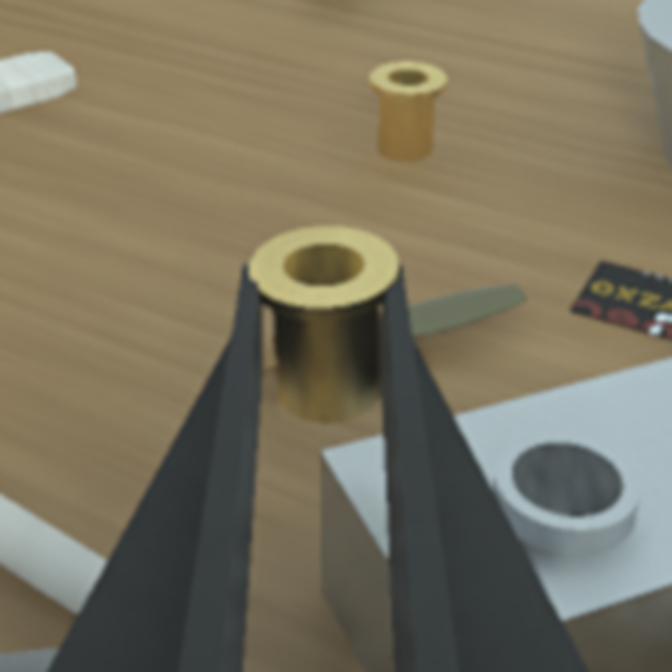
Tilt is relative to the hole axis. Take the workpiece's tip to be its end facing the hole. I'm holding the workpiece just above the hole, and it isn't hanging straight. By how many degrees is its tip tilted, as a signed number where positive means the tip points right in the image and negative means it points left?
3°

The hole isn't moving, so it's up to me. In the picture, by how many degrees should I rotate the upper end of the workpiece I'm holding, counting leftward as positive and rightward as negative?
-3°

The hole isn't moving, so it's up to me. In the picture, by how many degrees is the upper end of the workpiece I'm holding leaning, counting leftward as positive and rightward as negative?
3°

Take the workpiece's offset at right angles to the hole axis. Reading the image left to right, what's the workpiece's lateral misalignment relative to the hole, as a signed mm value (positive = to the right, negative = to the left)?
-31 mm

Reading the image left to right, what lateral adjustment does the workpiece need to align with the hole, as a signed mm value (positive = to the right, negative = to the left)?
+31 mm

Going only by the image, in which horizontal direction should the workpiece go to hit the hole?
Rightward
